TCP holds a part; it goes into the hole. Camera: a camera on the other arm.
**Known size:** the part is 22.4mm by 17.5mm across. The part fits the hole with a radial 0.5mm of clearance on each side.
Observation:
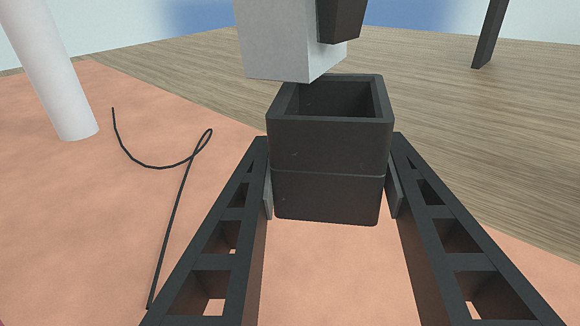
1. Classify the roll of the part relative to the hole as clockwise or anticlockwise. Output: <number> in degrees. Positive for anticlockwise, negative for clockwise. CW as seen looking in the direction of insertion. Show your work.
Across its bottom, its midline runs from (270, 66) to (330, 69)
Matched to the hole, that would run from (265, 69) to (332, 66)
So it's rolled about 20° clockwise
=> -20

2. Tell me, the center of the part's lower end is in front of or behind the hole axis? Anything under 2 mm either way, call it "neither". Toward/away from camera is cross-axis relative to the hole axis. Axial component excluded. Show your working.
Bottom at (298, 67), hole at (331, 92)
Gap along the axis ≈ 2.7 mm
Pushed straight in, it lands at (298, 78)
Its miss has a component of 15.1 px away from the viewer
Scale that way ≈ 1.36 px/mm
Offset = 15.1 / 1.36 = 11.1 mm
=> Behind

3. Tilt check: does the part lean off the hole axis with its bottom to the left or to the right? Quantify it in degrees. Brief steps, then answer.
Bottom at (298, 67)
10 mm back along its center line: (295, 25)
If it were straight, that would be at (297, 25)
The difference has a component of 2.1 px to the left
At about 4.18 px/mm, that's 2.1 / 4.18 = 0.5 mm
Its top leans asin(0.5 / 10) = 3° that way, so its bottom points to the right
=> Right, 3°

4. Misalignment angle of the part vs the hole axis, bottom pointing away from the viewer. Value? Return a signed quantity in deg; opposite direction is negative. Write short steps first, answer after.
If it were straight, the part would be seen about 74° from end-on
It's seen about 75° from end-on
Its top leans 75 - 74 = 1° away from the viewer, so its bottom points toward the viewer
=> -1

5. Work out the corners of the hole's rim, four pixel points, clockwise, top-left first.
(298, 76), (370, 77), (377, 115), (282, 112)

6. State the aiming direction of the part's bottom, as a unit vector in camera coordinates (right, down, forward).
[0.09, 0.84, 0.54]
